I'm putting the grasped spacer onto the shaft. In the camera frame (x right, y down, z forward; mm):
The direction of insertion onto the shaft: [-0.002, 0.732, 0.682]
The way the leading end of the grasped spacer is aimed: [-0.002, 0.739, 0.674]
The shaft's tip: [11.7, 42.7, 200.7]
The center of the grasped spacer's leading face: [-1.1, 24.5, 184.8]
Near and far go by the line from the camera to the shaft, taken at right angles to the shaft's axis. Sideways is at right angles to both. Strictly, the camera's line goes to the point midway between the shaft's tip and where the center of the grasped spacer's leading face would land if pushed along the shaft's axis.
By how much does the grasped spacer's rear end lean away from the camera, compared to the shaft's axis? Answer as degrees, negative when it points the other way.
1
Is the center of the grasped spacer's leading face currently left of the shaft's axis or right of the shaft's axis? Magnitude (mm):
12.9 mm left
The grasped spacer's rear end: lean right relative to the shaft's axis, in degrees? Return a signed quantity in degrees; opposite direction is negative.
0
